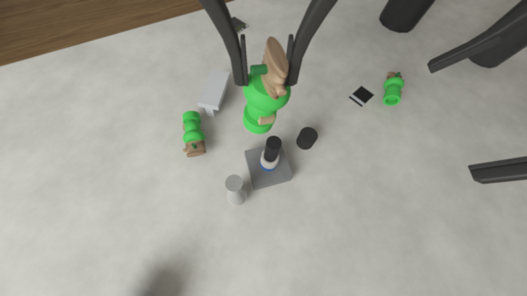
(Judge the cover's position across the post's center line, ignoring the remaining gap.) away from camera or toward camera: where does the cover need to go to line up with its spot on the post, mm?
away from camera, 7.1 mm
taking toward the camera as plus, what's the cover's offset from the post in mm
+7.1 mm
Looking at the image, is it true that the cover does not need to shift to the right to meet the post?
No
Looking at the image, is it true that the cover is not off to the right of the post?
Yes
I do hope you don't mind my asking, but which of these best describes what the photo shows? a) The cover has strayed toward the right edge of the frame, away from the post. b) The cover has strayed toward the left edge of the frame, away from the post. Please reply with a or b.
b
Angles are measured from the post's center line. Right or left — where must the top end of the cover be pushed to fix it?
It must be pushed to the left.
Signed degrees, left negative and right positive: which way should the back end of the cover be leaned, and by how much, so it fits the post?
-6°
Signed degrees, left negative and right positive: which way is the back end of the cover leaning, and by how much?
+6°
